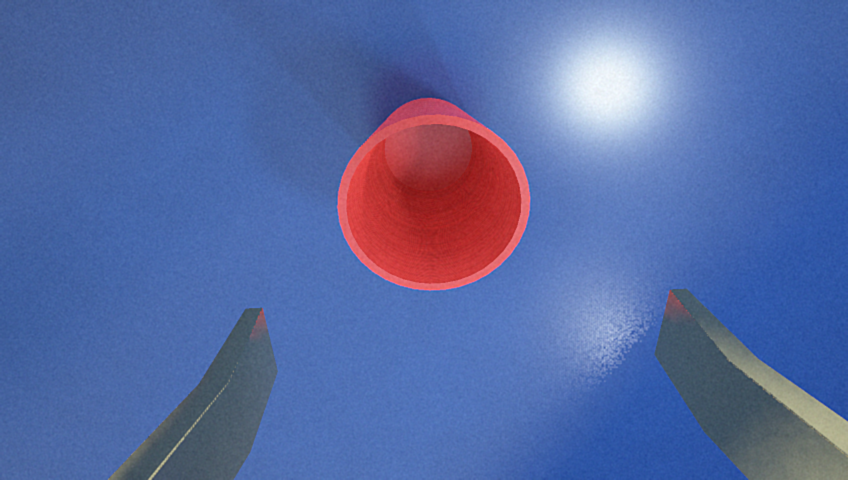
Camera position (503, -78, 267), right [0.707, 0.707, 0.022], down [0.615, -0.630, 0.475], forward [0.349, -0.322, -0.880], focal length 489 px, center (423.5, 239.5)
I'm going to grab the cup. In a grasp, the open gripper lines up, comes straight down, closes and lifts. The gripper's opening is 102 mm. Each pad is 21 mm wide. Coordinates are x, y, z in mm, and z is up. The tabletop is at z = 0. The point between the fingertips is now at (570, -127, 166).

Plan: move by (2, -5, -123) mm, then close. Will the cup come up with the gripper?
Yes.

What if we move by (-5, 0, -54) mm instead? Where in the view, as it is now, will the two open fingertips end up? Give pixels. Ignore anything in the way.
(297, 232) and (585, 220)

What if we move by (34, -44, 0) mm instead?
(275, 479) and (599, 464)
